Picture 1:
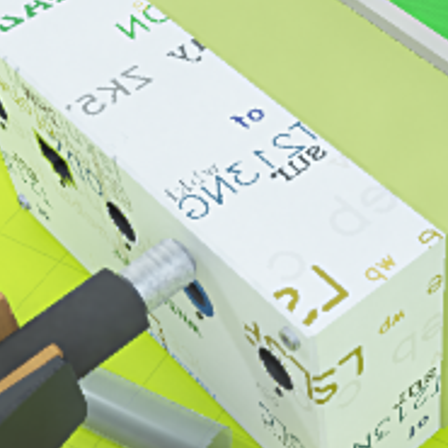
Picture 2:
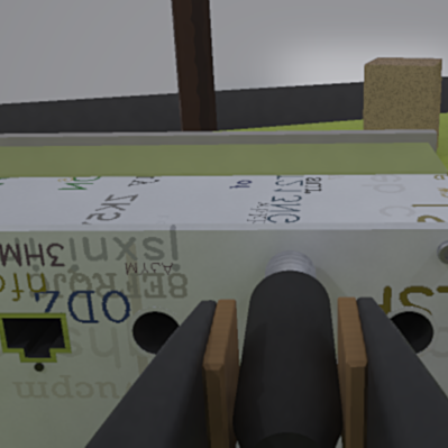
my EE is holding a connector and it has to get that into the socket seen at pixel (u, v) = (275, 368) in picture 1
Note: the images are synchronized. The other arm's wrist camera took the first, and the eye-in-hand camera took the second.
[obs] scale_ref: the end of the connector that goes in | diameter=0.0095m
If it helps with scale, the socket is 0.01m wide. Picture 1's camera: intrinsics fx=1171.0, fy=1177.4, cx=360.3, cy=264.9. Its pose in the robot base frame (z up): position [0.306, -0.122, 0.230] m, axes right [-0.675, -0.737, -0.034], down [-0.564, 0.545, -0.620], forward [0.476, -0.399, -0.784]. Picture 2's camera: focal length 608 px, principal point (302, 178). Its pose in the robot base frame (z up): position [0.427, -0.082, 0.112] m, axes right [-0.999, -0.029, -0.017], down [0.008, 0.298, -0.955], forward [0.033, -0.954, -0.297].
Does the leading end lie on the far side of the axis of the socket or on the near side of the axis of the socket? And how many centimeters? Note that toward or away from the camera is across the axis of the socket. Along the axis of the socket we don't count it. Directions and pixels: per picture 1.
Far side, 0.06 cm

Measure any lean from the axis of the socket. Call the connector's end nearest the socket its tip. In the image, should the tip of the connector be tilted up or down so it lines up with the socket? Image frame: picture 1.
down

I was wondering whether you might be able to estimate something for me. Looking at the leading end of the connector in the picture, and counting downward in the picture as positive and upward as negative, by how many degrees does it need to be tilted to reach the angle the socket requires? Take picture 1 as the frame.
+2°
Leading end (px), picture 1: (185, 255)
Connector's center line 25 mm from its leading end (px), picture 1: (76, 334)
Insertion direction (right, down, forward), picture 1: [0.74, -0.55, 0.40]
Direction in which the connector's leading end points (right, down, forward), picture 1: [0.71, -0.57, 0.42]
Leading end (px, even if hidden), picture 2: (290, 270)
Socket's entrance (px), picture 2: (408, 333)
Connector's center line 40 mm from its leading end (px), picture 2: (288, 409)
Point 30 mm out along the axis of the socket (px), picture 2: (435, 441)
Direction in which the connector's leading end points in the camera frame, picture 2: [-0.01, -0.30, 0.95]
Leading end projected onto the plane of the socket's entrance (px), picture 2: (290, 267)
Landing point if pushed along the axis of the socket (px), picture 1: (190, 251)

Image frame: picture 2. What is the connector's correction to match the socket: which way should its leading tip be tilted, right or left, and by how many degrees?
Right, 2 degrees

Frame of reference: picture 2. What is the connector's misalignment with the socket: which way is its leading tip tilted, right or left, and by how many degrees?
Left, 2 degrees
